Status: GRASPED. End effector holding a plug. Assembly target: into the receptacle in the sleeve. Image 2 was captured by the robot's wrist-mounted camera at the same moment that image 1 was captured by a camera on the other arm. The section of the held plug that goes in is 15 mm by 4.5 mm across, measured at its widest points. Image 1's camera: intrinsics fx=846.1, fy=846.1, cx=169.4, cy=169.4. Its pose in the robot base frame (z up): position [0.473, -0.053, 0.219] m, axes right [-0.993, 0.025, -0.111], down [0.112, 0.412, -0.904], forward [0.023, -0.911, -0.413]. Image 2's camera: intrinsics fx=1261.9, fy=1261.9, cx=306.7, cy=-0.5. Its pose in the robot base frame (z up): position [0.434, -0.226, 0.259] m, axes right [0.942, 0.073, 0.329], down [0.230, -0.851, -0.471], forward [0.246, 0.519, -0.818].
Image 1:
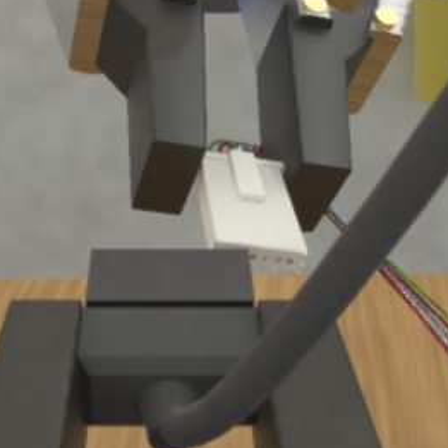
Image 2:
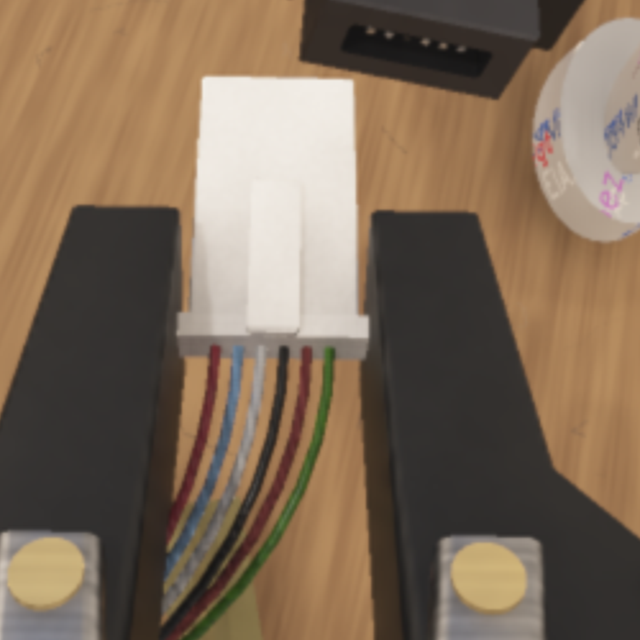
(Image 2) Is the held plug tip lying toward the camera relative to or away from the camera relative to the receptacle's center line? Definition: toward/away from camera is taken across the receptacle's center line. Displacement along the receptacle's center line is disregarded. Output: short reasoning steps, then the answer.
Image 2: tip at [278, 88], receptacle at [416, 51]
Image 1: tip at [259, 257], receptacle at [169, 280]
Let g be the gap along the axis, d the offset away from image 2's camera, and s the offset to the right in image 2
s ≈ -13.9 mm
In image 2 it looks 4.0 mm out along the axis: 0.81 g + 0.59 d + 0.04 s = 4.0
In image 1 it looks 3.5 mm out along the axis: 0.63 g - 0.76 d + 0.17 s = 3.5
Solving: g = 7.0 mm, d = -1.9 mm
Answer: Toward
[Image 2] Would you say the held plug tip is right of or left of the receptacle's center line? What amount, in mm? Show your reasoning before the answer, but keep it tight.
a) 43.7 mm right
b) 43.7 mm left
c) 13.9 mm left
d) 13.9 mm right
Tip at [278, 88], receptacle at [416, 51]
Gap along the axis ≈ 7.1 mm
Pushed straight in, it lands at [283, 32]
Its miss has a component of 133.3 px left
Scale that way ≈ 9.56 px/mm
Offset = 133.3 / 9.56 = 13.9 mm
Answer: c
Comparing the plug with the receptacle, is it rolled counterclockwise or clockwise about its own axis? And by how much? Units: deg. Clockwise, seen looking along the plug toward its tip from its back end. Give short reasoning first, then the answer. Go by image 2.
Across its tip, its midline runs from [203, 87] to [352, 90]
Matched to the receptacle, that would run from [204, 78] to [350, 98]
So it's rolled about 12° counterclockwise
Answer: Counterclockwise, 12°
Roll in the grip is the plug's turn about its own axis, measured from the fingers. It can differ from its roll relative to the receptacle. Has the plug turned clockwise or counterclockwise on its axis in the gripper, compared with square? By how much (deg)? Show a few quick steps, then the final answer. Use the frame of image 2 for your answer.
Across its tip, its midline runs from [203, 87] to [352, 90]
Square in the fingers, that would run from [203, 87] to [352, 90]
So it's rolled about 0°
Answer: 0°
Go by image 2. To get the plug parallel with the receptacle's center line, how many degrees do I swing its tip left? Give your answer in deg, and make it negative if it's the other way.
-4
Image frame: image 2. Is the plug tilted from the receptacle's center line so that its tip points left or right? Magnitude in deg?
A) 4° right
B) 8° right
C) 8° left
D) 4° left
D
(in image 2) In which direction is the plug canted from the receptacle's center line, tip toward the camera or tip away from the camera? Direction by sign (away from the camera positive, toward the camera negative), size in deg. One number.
-1
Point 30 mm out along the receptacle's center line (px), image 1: [169, 174]
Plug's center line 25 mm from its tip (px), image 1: [237, 173]
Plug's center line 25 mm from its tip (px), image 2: [273, 323]
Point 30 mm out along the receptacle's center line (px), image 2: [411, 319]
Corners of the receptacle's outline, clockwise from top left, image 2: [351, 23], [495, 52], [478, 79], [338, 51]
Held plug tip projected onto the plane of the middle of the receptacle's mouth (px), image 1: [263, 286]
